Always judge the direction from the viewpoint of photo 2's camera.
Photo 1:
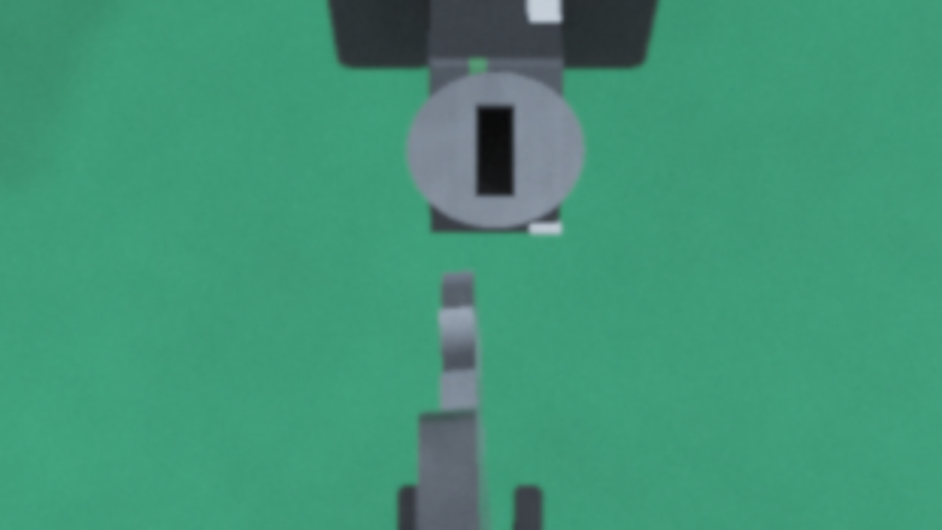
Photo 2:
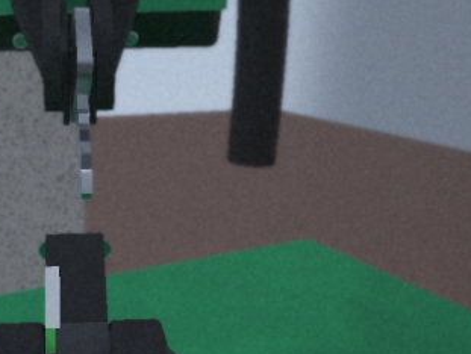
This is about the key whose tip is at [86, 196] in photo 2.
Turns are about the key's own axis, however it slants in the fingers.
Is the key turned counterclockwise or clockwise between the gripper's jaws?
Clockwise

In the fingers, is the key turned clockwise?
Yes

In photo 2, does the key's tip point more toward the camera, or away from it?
Toward
